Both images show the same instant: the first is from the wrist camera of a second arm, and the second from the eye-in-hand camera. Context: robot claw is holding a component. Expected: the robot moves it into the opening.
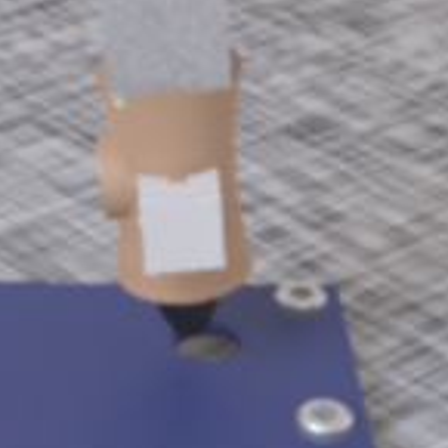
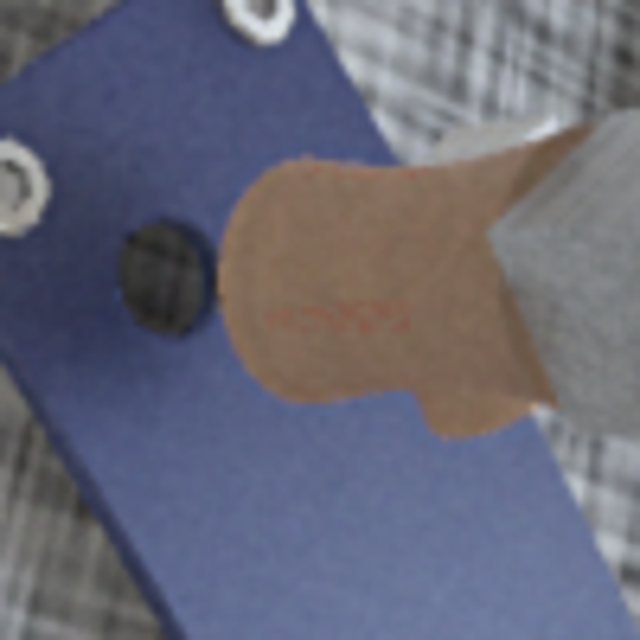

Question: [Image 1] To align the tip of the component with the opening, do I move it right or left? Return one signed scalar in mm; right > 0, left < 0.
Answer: 2.2
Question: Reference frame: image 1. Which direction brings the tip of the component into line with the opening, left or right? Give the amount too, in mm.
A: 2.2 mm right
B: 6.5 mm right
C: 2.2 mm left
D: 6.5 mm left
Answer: A
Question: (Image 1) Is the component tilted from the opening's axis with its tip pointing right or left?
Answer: Right
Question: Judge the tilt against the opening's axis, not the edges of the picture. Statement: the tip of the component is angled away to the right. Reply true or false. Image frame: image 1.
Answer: true
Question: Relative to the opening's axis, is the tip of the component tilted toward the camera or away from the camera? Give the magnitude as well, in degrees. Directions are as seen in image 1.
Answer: 0.0 degrees
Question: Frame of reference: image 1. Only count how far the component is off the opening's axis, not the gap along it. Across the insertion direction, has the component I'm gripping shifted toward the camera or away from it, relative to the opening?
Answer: It has shifted toward the camera.
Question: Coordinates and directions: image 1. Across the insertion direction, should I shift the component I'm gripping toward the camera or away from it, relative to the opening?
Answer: I should shift it away from the camera.
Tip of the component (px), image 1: (189, 329)
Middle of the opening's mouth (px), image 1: (208, 340)
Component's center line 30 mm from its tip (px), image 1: (170, 92)
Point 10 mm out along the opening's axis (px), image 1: (211, 267)
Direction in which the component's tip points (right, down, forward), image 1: [0.06, 0.79, 0.61]
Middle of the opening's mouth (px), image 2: (171, 277)
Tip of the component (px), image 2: (233, 284)
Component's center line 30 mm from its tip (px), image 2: (557, 272)
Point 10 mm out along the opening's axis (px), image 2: (255, 257)
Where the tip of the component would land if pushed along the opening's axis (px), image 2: (209, 289)
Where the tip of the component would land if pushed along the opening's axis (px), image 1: (188, 350)
